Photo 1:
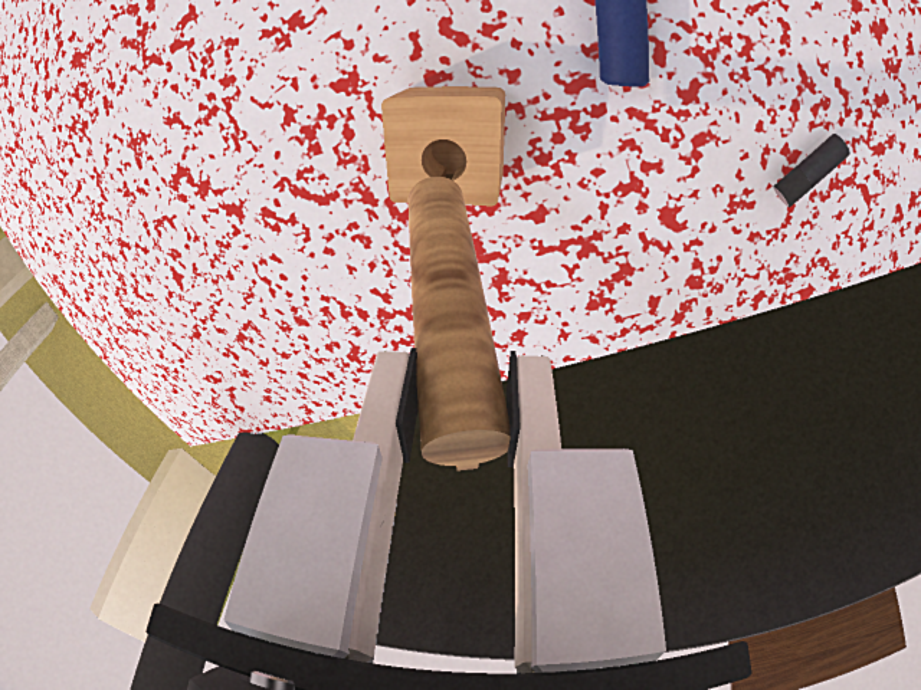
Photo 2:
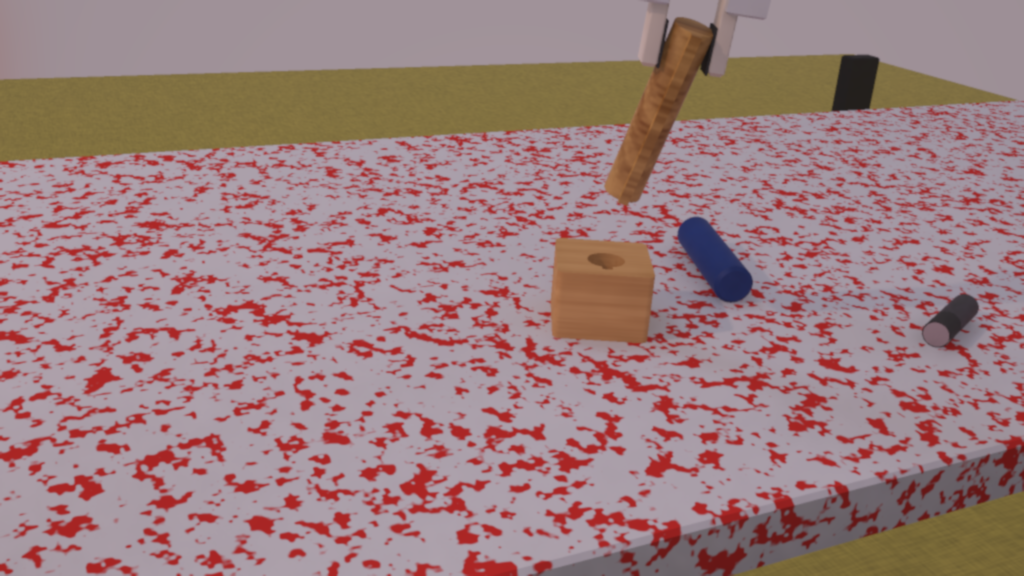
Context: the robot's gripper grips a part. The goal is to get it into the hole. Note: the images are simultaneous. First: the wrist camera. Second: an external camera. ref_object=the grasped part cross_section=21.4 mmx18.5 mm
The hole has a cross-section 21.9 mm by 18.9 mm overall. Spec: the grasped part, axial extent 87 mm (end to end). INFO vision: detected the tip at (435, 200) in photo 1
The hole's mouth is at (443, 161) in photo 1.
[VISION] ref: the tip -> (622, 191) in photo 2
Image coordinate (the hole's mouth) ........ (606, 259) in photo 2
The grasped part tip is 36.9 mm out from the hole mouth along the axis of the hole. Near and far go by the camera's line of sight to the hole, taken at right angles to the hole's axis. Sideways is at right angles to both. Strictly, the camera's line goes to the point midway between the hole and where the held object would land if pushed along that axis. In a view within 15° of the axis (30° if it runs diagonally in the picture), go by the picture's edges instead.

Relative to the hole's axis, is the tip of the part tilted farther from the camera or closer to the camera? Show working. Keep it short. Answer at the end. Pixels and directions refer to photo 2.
If it were straight, the part would be seen about 73° from end-on
It's seen about 63° from end-on
Its tail end leans 73 - 63 = 10° closer to the camera, so its tip points farther from the camera
=> Farther
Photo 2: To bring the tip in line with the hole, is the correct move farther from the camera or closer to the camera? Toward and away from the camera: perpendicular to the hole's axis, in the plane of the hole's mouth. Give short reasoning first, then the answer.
Photo 2: tip at (622, 191), hole at (606, 259)
Photo 1: tip at (435, 200), hole at (443, 161)
Let g be the gap along the axis, d the offset away from photo 2's camera, and s the offset to the right in photo 2
s ≈ 4.2 mm
In photo 2 it looks 33.5 mm out along the axis: 0.93 g + 0.36 d = 33.5
In photo 1 it looks 12.6 mm out along the axis: 0.33 g - 0.85 d - 0.41 s = 12.6
Solving: g = 37.0 mm, d = -2.5 mm
=> Farther
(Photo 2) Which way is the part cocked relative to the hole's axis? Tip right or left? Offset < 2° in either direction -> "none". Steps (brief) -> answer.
Tip at (622, 191)
50 mm back along its center line: (661, 100)
If it were straight, that would be at (633, 88)
The difference has a component of 29.4 px right
At about 2.19 px/mm, that's 29.4 / 2.19 = 13.4 mm
Its tail end leans asin(13.4 / 50) = 16° that way, so its tip points left
=> Left
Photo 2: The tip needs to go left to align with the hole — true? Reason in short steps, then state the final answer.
Tip at (622, 191), hole at (606, 259)
Gap along the axis ≈ 36.9 mm
Pushed straight in, it lands at (614, 262)
Its miss has a component of 8.4 px right
Scale that way ≈ 2.02 px/mm
Offset = 8.4 / 2.02 = 4.2 mm
=> Yes
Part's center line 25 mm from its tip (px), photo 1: (441, 246)
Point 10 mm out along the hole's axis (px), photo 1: (439, 168)
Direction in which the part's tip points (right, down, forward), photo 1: [-0.11, -0.80, 0.59]
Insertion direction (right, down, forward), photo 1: [0.14, -0.66, 0.74]
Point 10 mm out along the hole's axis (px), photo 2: (608, 241)
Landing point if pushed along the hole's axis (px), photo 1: (453, 167)
